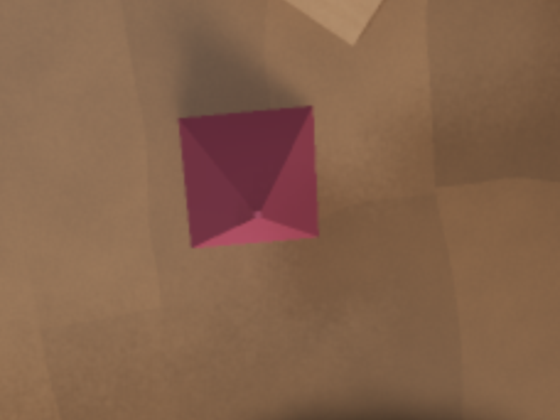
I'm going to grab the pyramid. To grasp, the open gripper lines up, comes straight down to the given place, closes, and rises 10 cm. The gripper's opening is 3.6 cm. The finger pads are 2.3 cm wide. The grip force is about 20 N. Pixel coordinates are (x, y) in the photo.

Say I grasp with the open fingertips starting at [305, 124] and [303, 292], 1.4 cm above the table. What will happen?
It's held firmly, and lifts cleanly.
